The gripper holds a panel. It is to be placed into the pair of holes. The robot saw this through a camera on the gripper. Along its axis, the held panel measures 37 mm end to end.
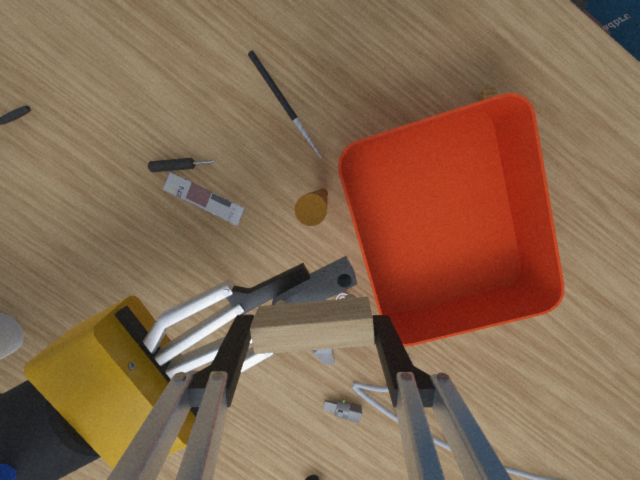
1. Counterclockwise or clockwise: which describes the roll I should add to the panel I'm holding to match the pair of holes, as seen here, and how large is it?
Counterclockwise, 21°.

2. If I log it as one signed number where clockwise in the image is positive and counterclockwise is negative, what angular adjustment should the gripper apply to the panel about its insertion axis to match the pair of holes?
-21°

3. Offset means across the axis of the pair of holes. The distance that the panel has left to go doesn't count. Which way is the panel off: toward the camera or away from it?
Away from the camera, 3.1 mm.

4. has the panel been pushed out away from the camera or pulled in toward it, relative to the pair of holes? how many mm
pushed out away from the camera, 3.1 mm

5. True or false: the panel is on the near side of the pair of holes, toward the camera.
False

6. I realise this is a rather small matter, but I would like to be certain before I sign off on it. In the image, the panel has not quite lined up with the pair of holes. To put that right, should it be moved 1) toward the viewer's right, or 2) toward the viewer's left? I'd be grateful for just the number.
2

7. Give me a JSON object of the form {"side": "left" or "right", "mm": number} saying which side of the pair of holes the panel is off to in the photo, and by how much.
{"side": "right", "mm": 1.5}

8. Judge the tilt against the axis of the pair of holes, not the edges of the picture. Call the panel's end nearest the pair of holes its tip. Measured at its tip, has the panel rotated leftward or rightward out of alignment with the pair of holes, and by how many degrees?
Rightward, 2°

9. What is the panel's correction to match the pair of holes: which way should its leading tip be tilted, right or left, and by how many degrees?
Left, 2 degrees

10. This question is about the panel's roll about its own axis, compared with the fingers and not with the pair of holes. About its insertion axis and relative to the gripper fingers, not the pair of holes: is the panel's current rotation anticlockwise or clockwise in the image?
anticlockwise

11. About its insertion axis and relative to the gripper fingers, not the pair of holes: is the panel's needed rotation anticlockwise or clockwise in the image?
clockwise
